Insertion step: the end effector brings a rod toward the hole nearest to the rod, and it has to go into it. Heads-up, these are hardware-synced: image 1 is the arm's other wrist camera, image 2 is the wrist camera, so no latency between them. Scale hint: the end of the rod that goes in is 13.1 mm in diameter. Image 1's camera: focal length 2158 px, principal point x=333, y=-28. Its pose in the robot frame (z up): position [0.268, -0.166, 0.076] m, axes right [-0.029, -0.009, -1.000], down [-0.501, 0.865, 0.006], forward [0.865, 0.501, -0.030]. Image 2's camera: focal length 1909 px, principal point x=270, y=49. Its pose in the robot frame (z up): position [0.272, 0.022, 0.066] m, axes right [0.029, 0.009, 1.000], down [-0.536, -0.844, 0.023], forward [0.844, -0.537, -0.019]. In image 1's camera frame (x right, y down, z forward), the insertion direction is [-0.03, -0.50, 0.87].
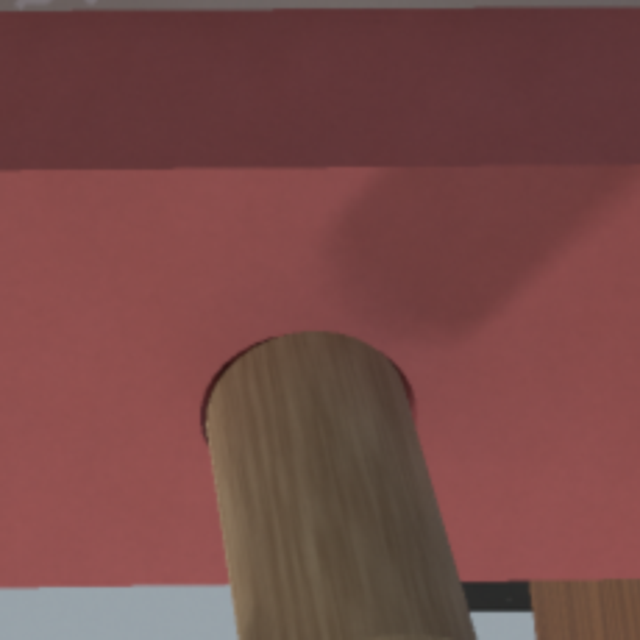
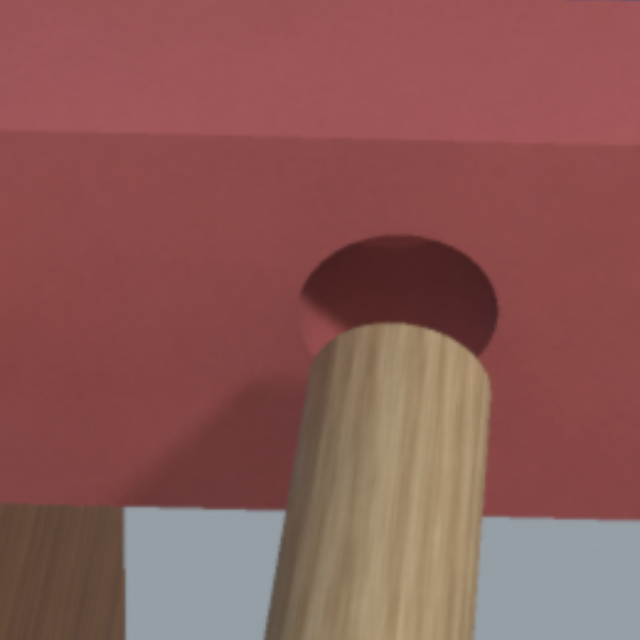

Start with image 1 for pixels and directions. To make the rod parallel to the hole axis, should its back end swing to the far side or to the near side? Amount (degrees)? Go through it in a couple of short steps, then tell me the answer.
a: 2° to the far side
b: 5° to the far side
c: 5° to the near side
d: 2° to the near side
If it were straight, the rod would be seen about 42° from end-on
It's seen about 37° from end-on
Its back end leans 42 - 37 = 5° to the near side, so its leading end points to the far side
Final answer: b

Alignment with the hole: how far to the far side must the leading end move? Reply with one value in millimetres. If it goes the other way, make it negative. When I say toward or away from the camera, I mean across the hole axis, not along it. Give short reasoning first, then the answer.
Image 1: leading end at x=307, y=415, hole at x=308, y=416
Image 2: leading end at x=399, y=387, hole at x=397, y=314
Let g be the gap along the axis, d the offset away from image 1's camera, and s the offset to the right in image 1
s ≈ -0.1 mm
In image 1 it looks -0.1 mm out along the axis: 0.66 g + 0.75 d = -0.1
In image 2 it looks 5.2 mm out along the axis: 0.65 g - 0.76 d - 0.04 s = 5.2
Solving: g = 3.9 mm, d = -3.5 mm
Final answer: 3.5

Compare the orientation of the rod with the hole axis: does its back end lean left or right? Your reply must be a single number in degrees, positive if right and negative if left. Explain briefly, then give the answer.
Leading end at x=307, y=415
10 mm back along its center line: x=328, y=515
If it were straight, that would be at x=310, y=527
The difference has a component of 19.0 px right
At about 16.5 px/mm, that's 19.0 / 16.5 = 1.2 mm
Its back end leans asin(1.2 / 10) = 7° that way, so its leading end points left
Final answer: 7
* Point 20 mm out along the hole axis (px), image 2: x=405, y=519
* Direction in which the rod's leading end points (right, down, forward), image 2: [0.14, -0.60, 0.78]
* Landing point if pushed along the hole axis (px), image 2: x=397, y=351
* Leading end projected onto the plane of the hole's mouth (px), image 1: x=306, y=375
